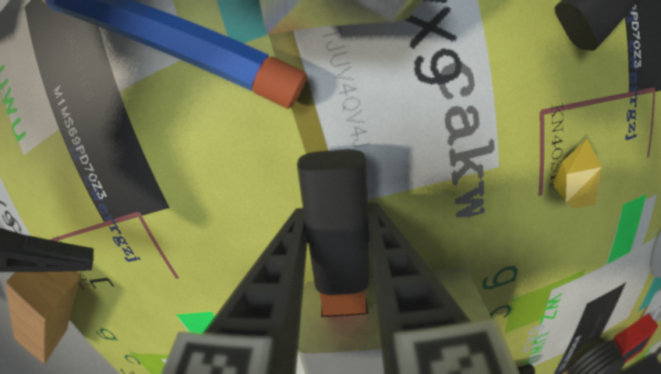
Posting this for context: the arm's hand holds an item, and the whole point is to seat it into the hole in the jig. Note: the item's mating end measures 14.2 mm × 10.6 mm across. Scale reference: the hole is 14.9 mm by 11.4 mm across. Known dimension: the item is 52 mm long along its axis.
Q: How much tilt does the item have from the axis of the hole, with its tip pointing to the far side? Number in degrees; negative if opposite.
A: 0.0
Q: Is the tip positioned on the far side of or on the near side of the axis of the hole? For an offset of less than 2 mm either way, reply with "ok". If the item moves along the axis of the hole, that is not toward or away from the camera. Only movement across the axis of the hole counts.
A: ok
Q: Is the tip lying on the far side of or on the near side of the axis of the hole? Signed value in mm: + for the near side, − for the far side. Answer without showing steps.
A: 0
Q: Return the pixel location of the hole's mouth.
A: [344, 302]
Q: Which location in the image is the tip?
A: [343, 303]
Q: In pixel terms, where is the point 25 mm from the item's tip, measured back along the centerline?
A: [338, 246]
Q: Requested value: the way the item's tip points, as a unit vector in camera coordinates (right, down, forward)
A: [0.08, 0.90, 0.43]
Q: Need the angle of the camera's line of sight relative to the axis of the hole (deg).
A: 42.8
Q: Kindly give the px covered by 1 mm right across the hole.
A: 2.9
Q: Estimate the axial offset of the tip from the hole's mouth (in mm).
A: 0
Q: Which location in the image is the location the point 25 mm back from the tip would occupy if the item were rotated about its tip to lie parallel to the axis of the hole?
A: [338, 246]
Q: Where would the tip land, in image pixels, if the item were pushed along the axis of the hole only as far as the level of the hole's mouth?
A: [344, 303]
